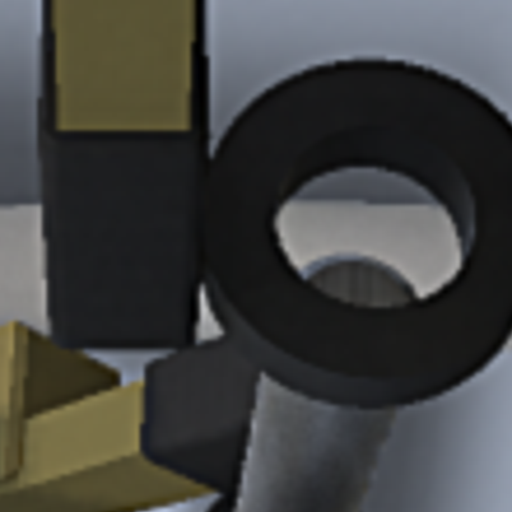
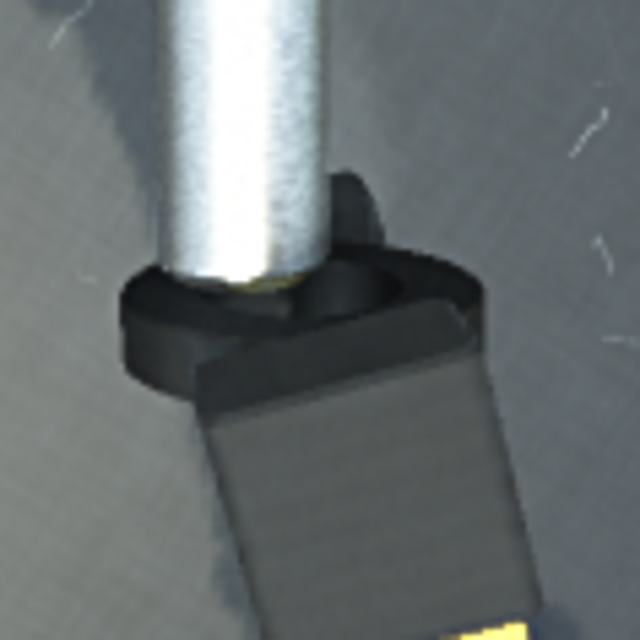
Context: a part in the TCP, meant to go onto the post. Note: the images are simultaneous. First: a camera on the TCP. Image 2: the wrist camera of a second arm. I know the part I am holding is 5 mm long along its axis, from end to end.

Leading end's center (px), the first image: (364, 253)
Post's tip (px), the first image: (352, 314)
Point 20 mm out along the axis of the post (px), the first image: (402, 136)
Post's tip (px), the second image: (240, 273)
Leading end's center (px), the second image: (299, 286)
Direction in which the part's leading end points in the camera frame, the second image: [-0.06, -0.95, -0.31]
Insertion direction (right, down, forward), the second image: [-0.06, -0.95, -0.31]
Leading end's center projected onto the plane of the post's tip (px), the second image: (299, 268)
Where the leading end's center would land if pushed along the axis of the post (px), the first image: (362, 263)

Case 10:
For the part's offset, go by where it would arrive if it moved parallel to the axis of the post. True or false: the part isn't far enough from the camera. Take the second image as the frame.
False

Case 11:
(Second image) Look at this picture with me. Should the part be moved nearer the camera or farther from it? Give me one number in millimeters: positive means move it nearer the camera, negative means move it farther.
+1 mm
